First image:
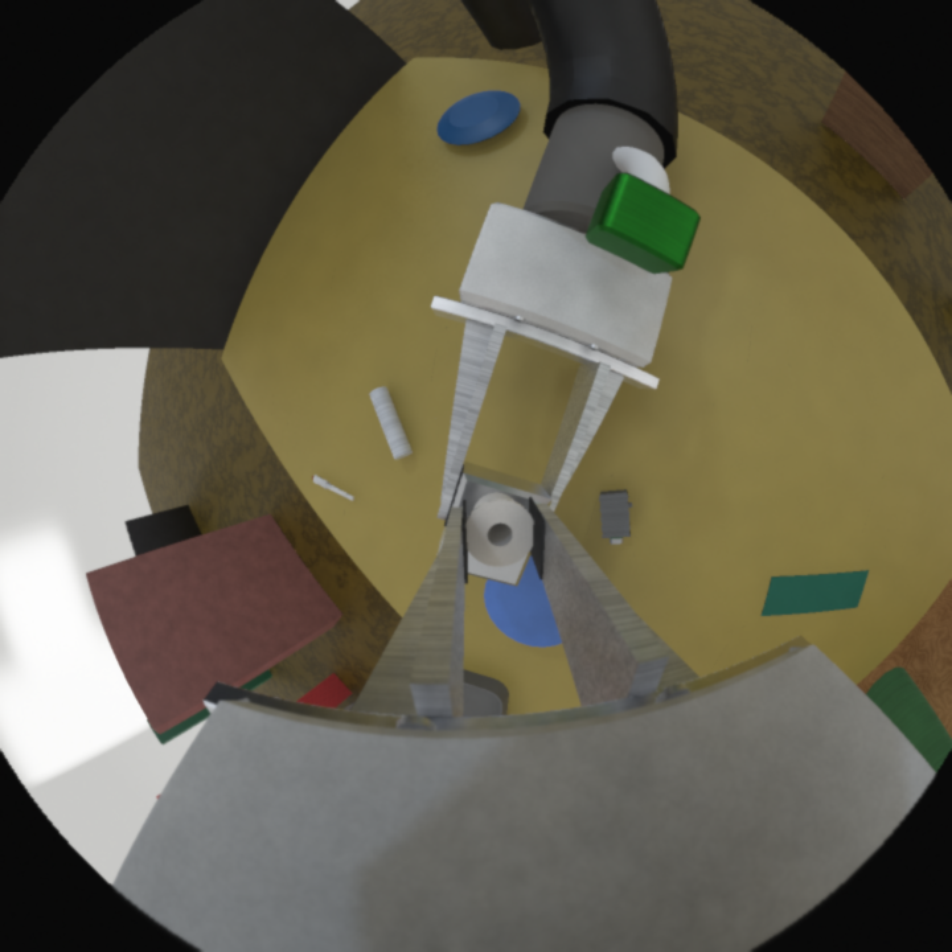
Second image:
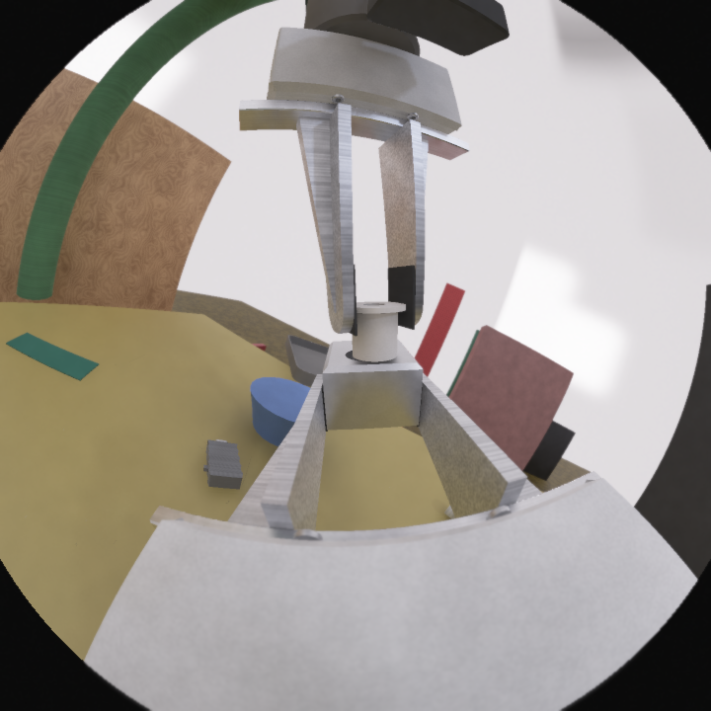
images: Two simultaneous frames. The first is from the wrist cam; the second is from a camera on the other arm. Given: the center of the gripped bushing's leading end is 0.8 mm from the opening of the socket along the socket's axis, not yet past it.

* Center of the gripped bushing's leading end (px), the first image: (495, 514)
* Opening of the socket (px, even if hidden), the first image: (500, 523)
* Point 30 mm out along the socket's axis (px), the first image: (507, 554)
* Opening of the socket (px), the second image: (367, 354)
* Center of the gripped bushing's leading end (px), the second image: (375, 354)
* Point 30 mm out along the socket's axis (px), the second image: (365, 285)
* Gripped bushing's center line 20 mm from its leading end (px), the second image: (374, 308)
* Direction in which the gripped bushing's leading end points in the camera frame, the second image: [0.03, 0.96, 0.29]
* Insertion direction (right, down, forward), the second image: [0.03, 0.96, 0.29]
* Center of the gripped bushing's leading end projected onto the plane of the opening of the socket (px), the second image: (375, 356)
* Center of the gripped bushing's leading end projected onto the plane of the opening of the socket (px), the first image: (495, 514)
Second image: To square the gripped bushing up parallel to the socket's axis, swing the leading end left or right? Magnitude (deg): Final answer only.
0°
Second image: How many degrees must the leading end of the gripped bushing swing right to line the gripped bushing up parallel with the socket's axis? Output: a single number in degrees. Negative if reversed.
0
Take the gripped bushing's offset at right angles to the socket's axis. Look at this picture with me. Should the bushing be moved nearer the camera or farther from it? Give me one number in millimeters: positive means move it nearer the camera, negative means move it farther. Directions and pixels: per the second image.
-3.3 mm
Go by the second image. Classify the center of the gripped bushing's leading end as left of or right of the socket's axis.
Right
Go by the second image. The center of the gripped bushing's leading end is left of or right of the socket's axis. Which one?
Right
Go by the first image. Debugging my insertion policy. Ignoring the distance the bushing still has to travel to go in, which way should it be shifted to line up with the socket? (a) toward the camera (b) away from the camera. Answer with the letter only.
b
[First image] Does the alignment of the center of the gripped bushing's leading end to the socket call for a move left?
No
